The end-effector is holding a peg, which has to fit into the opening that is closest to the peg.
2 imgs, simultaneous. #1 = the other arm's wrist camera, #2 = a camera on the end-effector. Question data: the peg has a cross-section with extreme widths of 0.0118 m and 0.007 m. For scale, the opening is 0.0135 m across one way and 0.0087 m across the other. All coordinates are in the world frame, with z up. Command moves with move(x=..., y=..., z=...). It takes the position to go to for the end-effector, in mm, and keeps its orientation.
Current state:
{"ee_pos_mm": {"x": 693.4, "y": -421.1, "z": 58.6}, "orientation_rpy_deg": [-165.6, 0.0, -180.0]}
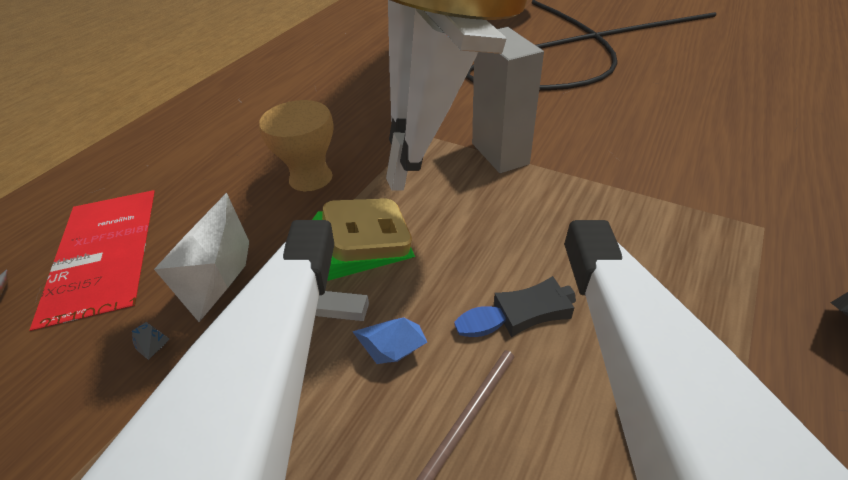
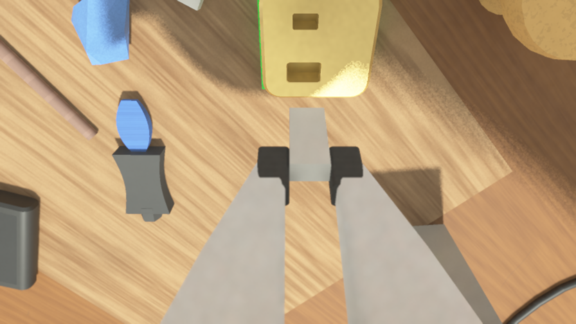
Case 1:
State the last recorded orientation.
[-165.6, 0.0, -180.0]
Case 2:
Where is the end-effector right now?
{"x": 693.4, "y": -421.1, "z": 58.6}
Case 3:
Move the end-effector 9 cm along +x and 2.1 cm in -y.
move(x=783.4, y=-442.1, z=58.6)
